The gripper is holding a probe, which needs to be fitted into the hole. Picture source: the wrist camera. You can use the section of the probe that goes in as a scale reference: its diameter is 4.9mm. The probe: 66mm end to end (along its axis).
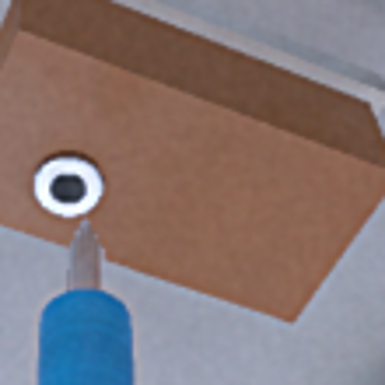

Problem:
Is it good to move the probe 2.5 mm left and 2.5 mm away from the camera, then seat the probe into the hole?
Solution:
Yes. It's already straight, so go ahead.
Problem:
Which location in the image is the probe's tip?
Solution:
(85, 221)
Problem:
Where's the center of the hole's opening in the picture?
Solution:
(68, 189)
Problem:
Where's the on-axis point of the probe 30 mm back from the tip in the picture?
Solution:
(85, 366)
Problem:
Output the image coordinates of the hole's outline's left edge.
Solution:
(48, 189)
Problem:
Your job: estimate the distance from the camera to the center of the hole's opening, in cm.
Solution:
16.8 cm
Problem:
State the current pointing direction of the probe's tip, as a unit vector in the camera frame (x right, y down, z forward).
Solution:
[0.01, -0.59, 0.81]
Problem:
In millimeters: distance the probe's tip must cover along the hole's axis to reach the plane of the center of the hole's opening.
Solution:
11.8 mm
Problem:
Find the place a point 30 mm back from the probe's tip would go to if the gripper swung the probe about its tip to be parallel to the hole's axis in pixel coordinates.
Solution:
(85, 366)
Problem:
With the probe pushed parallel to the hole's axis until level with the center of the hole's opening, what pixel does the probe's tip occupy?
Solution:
(84, 175)
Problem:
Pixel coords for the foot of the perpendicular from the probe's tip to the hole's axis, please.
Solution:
(67, 235)
